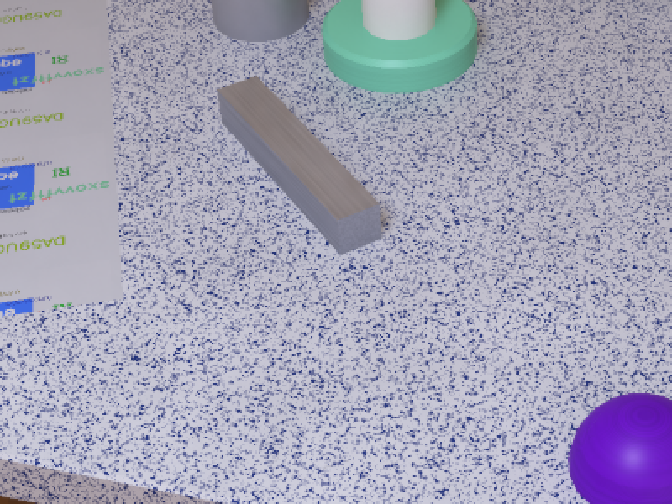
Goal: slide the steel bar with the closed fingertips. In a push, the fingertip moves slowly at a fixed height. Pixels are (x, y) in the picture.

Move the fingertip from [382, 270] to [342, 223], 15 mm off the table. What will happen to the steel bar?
It slides along with almost no turn.
